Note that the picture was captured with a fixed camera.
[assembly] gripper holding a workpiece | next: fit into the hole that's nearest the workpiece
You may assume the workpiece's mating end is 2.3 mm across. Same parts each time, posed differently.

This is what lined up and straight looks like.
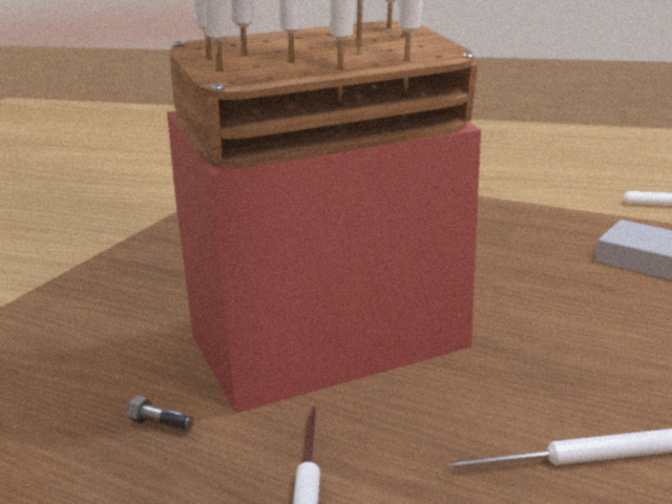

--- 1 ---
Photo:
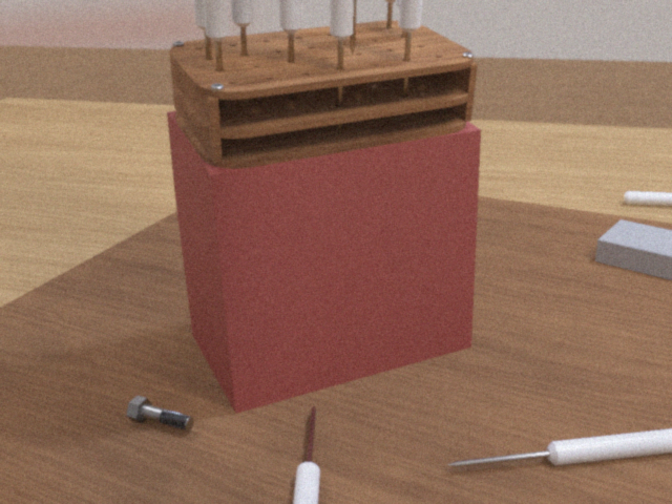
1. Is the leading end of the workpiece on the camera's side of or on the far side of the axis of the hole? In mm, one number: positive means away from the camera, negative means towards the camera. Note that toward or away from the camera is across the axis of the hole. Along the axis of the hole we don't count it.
-2

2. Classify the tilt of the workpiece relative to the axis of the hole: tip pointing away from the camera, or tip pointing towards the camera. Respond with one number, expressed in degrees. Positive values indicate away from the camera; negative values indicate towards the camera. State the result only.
0

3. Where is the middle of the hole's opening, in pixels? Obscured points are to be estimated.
(358, 53)

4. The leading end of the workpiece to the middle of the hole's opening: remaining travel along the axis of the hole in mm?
0 mm

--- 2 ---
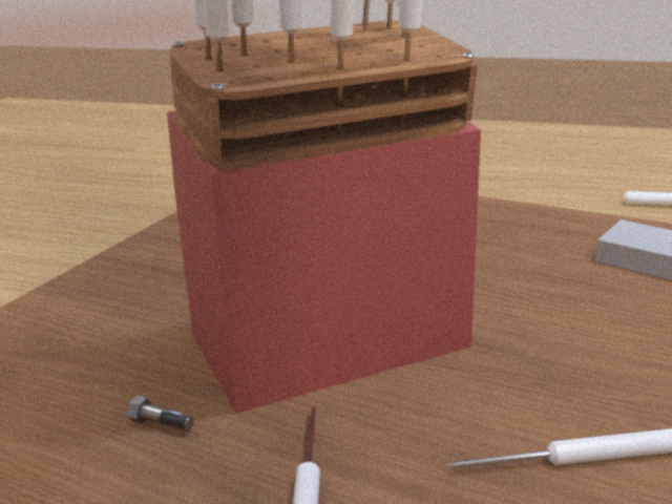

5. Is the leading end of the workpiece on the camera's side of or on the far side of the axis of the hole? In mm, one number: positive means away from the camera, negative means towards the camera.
-1

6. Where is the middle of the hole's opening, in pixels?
(358, 53)

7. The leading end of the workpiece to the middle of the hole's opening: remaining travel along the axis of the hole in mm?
9 mm

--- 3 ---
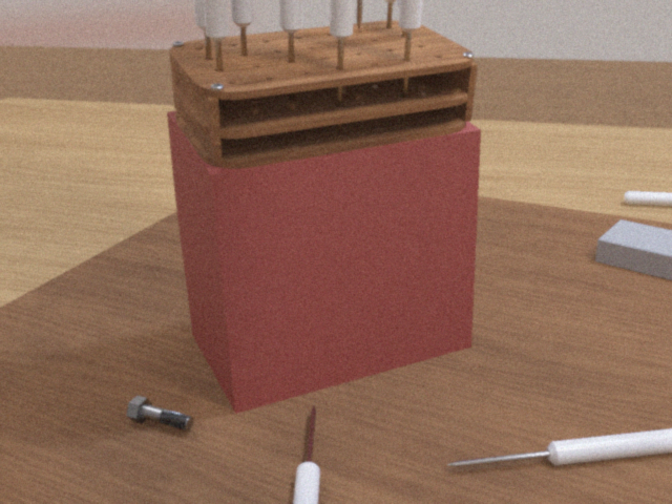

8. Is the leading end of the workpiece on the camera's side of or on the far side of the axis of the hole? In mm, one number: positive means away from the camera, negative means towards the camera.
0

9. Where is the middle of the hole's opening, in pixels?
(358, 53)

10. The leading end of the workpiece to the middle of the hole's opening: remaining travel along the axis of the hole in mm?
10 mm

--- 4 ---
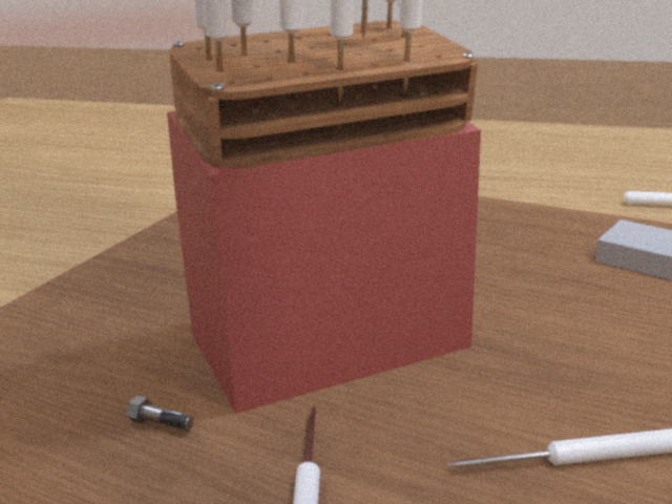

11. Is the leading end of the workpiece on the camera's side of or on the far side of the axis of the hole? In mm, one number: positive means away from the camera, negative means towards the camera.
-3

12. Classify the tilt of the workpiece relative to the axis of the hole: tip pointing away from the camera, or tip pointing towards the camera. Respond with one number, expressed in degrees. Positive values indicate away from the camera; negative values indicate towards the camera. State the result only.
+2

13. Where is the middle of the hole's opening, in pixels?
(358, 53)

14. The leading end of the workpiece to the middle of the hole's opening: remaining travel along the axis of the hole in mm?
7 mm

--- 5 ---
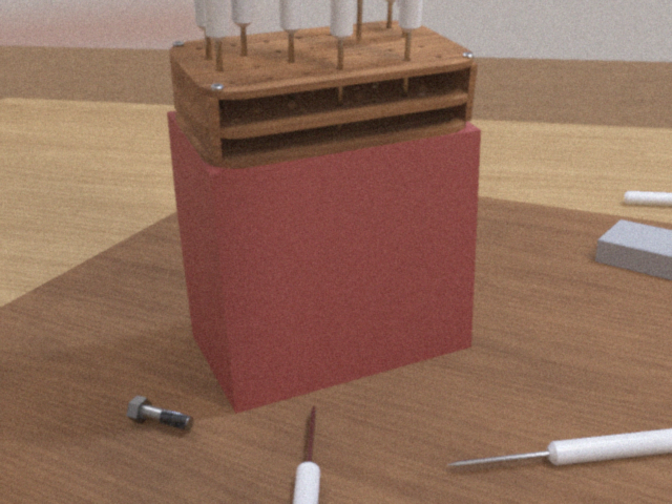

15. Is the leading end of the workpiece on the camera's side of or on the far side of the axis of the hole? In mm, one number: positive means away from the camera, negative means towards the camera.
0

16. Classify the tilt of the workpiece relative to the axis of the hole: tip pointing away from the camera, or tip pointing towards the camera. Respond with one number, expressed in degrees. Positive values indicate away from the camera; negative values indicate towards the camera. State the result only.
0

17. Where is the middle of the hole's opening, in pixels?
(358, 53)

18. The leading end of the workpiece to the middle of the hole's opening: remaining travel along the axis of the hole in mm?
4 mm
